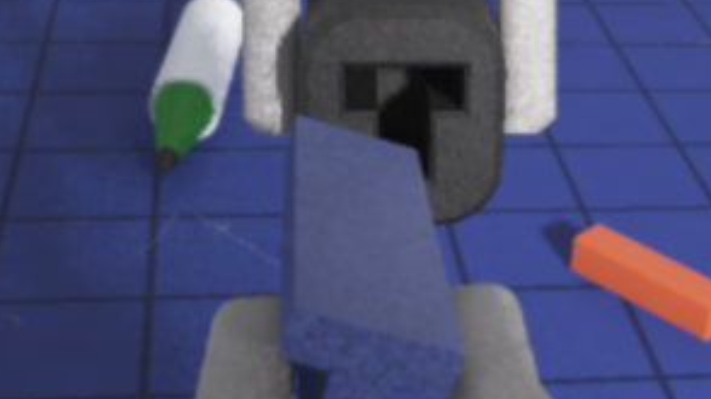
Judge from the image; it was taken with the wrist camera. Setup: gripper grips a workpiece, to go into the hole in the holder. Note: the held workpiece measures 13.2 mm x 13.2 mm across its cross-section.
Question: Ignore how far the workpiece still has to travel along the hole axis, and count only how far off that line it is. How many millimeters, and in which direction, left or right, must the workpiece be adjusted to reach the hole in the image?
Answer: 8 mm, right
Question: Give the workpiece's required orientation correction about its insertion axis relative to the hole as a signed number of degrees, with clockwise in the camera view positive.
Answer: -18°
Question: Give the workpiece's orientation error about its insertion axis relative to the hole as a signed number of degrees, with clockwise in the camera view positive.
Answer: 18°
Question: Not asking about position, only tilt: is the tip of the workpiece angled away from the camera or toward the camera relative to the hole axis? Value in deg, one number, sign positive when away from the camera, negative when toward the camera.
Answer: 1
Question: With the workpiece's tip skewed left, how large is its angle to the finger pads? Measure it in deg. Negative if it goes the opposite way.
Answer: 2
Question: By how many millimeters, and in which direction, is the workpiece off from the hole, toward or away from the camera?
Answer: 2 mm toward the camera
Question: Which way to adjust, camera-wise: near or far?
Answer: Far.
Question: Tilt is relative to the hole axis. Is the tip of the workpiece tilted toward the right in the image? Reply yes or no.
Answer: no
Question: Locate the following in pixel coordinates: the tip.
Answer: (338, 188)
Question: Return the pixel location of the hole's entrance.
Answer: (404, 125)
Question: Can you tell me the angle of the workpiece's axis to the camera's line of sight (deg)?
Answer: 20°
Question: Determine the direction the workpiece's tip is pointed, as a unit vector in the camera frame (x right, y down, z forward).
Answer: [-0.10, -0.39, 0.92]
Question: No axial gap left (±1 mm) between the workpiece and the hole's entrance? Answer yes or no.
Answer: No
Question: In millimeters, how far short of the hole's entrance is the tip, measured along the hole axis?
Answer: 26 mm
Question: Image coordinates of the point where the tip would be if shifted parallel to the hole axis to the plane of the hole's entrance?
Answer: (341, 114)
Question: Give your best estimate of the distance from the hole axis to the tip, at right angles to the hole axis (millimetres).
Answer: 8 mm
